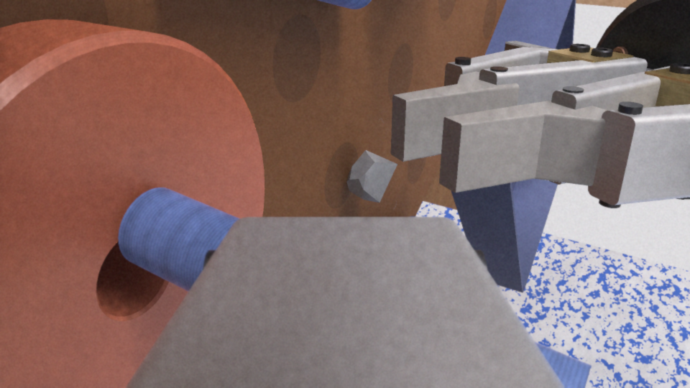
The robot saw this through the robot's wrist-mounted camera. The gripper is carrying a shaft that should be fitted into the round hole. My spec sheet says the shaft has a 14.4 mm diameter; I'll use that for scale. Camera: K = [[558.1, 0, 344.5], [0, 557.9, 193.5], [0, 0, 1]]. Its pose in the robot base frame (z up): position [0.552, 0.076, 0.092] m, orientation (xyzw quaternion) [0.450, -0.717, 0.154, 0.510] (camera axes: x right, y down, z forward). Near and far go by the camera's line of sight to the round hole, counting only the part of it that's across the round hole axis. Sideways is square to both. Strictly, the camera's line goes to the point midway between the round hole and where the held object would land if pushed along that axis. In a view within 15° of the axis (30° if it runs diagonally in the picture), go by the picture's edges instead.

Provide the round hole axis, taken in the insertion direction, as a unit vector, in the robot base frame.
[0.00, 0.00, -1.00]
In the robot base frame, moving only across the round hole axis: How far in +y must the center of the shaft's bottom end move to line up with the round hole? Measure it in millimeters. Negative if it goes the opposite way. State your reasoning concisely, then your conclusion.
Move down in the image ≈ 8.8 mm, along [-0.57, 0.82, 0.00]
Move away from the camera ≈ 2.7 mm, along [-0.82, -0.57, 0.00]
y: 8.8 × 0.82 + 2.7 × -0.57 = 5.7 mm
Answer: 5.7
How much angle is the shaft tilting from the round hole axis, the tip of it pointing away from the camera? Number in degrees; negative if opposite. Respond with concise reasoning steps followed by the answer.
Tip at [152, 225]
10 mm back along its center line: [193, 244]
If it were straight, that would be at [194, 241]
The difference has a component of 1.0 px away from the camera
At about 3.72 px/mm, that's 1.0 / 3.72 = 0.3 mm
Its tail end leans asin(0.3 / 10) = 2° that way, so its tip points toward the camera
Answer: -2
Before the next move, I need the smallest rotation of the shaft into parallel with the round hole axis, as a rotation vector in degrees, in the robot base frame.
[2, 3, 0]
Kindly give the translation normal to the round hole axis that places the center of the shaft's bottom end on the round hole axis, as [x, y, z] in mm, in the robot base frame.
[-7.2, 5.6, 0.0]
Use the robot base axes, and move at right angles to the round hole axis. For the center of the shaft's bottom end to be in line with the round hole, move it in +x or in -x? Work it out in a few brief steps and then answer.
Move down in the image ≈ 8.8 mm, along [-0.57, 0.82, 0.00]
Move away from the camera ≈ 2.7 mm, along [-0.82, -0.57, 0.00]
x: 8.8 × -0.57 + 2.7 × -0.82 = -7.2 mm
Answer: -x
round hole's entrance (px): [138, 274]
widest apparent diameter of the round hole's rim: 94 px
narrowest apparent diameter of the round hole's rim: 63 px
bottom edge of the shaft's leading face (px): [132, 262]
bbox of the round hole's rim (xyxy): [99, 230, 171, 317]
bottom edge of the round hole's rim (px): [117, 317]
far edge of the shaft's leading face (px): [175, 236]
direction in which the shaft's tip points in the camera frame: [-0.85, -0.30, 0.42]
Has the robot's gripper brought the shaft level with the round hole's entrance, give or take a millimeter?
yes
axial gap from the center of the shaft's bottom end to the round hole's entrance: 0.7 mm
